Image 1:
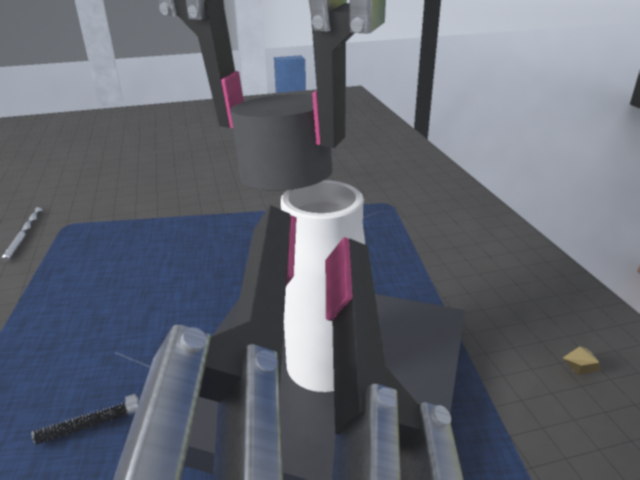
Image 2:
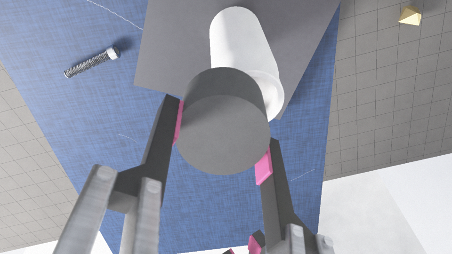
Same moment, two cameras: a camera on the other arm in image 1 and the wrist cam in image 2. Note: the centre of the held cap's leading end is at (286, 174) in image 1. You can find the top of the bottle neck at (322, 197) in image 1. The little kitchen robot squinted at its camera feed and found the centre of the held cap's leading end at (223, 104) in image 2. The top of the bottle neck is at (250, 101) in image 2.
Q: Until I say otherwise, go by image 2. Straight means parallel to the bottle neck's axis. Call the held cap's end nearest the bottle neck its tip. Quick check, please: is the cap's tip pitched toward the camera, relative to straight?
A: No
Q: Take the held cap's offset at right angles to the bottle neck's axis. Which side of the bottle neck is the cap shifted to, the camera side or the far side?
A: The camera side, 7.2 mm.
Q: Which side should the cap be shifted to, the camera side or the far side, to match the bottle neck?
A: The far side, 7.2 mm.
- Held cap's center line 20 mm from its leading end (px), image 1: (282, 131)
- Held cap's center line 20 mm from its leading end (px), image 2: (222, 124)
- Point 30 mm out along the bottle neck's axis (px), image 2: (258, 134)
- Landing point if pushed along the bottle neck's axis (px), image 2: (222, 95)
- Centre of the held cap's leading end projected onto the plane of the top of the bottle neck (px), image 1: (287, 193)
